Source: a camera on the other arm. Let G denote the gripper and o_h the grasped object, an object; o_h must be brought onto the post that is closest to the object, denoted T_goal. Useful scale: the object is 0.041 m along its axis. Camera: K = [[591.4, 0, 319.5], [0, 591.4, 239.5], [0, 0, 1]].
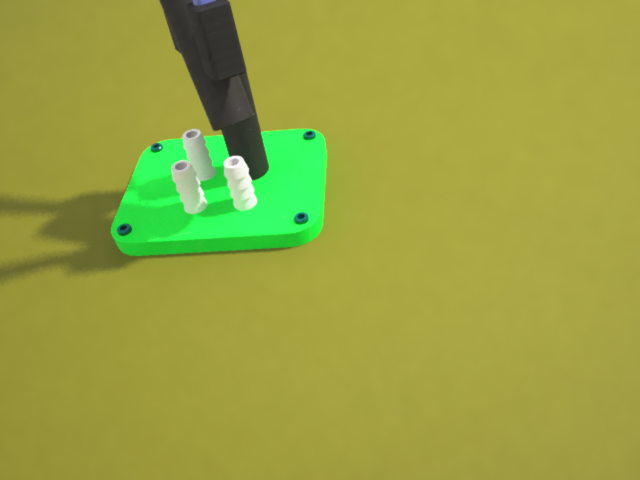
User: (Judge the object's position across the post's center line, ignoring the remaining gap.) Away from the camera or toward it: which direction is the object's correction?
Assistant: Away from the camera.

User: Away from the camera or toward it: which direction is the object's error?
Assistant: Toward the camera.

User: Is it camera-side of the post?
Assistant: Yes.

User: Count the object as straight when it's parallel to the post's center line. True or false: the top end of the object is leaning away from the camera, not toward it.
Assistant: True

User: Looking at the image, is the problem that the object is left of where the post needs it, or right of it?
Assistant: It's right of it.

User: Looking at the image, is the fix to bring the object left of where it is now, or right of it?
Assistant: The fix is to bring it left.

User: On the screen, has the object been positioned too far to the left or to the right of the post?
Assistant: It has been positioned too far to the right.

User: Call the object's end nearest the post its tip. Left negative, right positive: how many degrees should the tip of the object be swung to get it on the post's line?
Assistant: -6°

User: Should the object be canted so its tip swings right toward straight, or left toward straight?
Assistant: Left
